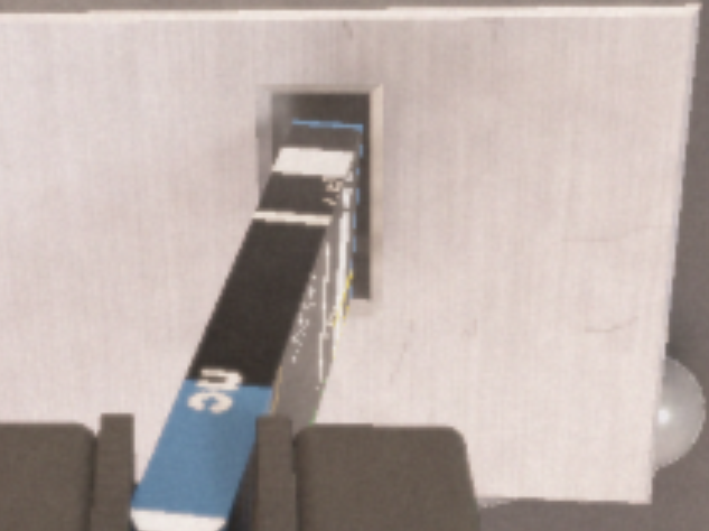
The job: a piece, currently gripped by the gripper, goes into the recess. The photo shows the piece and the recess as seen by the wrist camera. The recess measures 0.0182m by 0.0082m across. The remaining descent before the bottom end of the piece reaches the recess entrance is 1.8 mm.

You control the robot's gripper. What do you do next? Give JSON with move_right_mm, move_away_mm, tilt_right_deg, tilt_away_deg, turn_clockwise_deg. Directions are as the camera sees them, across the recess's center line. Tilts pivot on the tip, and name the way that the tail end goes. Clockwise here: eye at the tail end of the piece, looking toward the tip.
{"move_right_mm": -0.4, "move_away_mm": 0.4, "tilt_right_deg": 1, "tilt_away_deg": 0, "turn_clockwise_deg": -4}
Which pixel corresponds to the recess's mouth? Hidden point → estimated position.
(320,204)
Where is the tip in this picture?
(324,210)
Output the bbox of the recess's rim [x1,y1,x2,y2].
[268, 97, 369, 305]
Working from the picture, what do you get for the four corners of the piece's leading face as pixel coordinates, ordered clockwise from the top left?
(306,127), (352,131), (341,288), (297,284)
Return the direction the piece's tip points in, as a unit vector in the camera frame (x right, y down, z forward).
[0.22, -0.59, 0.78]
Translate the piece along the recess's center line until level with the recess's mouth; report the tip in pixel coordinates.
(327,201)
